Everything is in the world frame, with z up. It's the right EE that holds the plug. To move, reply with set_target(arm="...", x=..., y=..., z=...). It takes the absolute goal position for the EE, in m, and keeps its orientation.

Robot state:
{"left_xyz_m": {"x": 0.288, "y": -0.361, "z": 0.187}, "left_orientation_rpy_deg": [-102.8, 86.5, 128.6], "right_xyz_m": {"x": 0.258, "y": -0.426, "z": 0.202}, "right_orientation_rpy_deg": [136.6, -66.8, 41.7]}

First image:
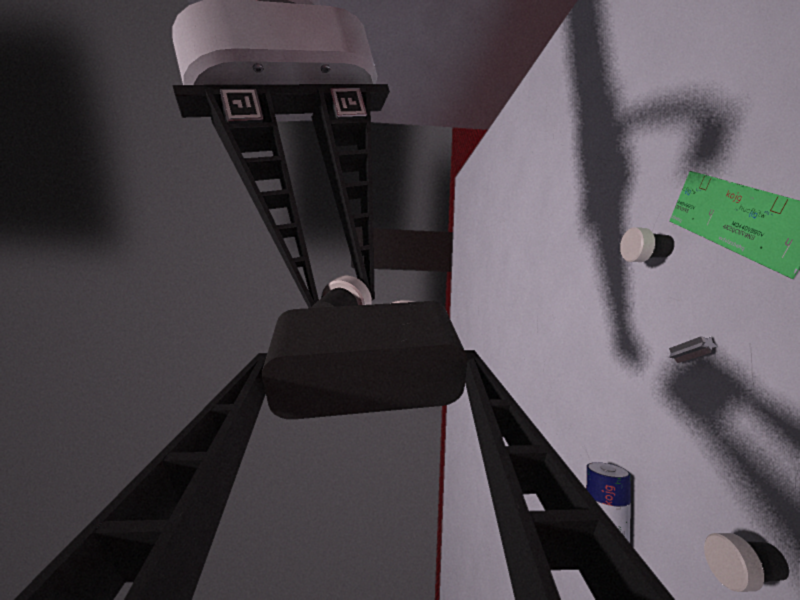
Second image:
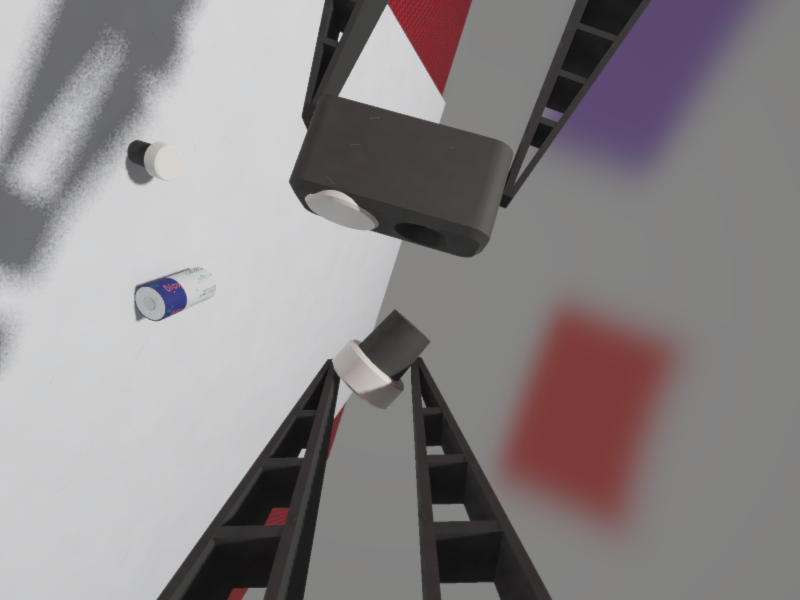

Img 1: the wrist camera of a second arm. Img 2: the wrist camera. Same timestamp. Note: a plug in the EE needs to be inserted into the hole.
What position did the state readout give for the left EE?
{"x": 0.288, "y": -0.361, "z": 0.187}
